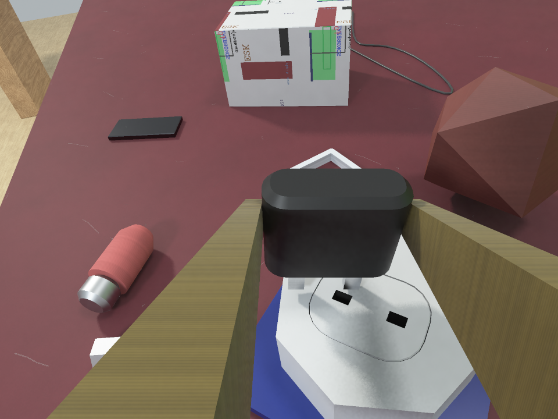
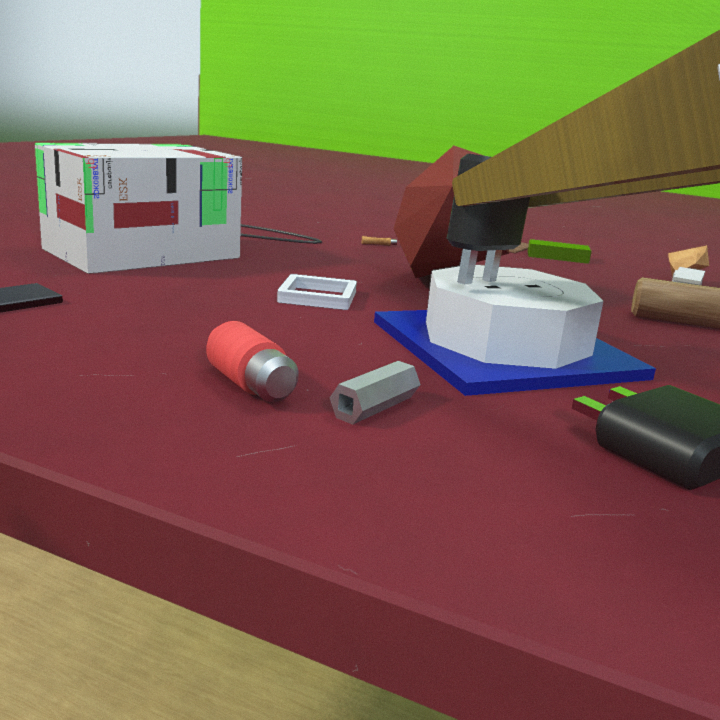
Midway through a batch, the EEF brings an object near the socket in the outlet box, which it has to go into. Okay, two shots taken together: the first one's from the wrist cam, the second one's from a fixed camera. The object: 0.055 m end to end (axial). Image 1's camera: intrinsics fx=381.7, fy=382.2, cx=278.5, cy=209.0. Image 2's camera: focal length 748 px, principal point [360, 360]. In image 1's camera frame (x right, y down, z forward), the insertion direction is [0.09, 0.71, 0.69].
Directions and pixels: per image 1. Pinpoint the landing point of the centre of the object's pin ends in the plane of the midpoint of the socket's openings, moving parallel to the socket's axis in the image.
[323, 289]

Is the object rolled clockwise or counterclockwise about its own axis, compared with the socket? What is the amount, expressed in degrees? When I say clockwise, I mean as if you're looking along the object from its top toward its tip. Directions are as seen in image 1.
29° counterclockwise

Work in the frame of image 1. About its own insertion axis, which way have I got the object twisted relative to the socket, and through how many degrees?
Counterclockwise, through 29 degrees.

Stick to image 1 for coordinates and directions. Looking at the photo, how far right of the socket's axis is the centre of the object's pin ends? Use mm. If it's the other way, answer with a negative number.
-18

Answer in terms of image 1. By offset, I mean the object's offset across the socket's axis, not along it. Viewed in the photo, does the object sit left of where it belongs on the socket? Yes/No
Yes

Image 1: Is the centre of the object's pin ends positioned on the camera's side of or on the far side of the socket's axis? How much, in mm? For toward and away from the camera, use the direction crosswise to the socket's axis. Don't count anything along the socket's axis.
7 mm to the far side

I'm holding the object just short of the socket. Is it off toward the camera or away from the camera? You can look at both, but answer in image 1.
It's off away from the camera.

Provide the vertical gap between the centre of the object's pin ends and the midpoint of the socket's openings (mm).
2

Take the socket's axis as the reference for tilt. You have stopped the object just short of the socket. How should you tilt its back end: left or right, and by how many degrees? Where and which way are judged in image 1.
Left, 5°

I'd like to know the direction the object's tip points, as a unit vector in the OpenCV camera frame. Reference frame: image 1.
[0.00, 0.71, 0.70]

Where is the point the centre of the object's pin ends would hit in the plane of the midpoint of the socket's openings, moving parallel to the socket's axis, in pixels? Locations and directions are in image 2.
[476, 287]

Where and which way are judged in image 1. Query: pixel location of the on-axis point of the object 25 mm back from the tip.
[328, 245]

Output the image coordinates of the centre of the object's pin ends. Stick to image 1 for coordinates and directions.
[323, 285]

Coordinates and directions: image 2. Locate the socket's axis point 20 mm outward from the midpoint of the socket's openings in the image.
[519, 243]

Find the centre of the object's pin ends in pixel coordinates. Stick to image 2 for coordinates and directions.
[477, 282]

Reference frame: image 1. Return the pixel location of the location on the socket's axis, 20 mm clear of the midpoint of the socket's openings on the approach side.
[372, 277]

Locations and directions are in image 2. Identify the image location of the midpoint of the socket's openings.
[513, 286]

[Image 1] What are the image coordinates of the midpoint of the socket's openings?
[368, 308]

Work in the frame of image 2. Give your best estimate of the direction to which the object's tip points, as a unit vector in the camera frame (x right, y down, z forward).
[-0.14, 0.95, 0.28]
